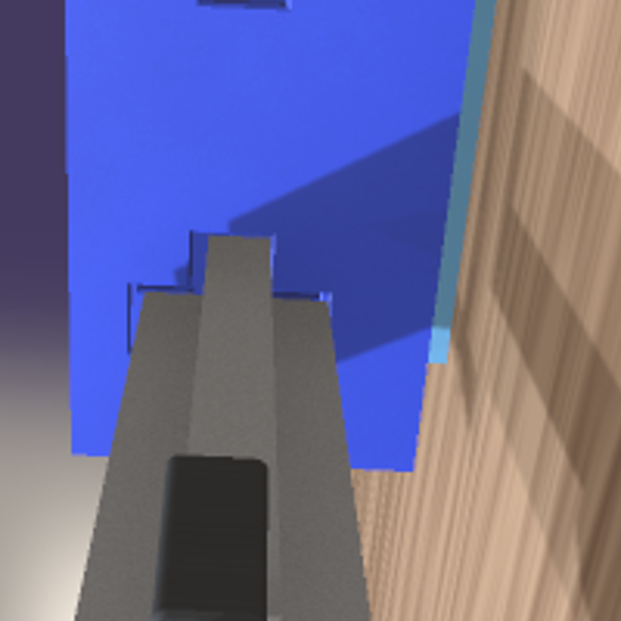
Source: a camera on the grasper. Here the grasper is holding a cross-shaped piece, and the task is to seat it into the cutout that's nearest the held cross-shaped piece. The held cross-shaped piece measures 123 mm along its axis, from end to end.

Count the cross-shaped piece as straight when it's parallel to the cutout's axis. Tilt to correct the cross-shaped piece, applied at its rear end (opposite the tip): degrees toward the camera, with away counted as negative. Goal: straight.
-10°
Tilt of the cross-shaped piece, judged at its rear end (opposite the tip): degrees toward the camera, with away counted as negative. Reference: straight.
10°
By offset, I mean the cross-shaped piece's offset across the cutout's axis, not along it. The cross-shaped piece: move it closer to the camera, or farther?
Farther
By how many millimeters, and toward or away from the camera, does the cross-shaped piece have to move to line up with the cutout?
2.7 mm away from the camera.
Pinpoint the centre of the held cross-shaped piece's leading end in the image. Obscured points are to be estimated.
[234, 322]
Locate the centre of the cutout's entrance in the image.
[227, 324]
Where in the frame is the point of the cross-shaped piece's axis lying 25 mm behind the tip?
[232, 377]
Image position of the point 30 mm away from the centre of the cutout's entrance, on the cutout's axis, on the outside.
[222, 421]
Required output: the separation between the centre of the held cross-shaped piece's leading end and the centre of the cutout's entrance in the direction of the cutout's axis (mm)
4.3
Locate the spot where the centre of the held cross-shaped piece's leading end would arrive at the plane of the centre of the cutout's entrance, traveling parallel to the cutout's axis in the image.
[235, 309]
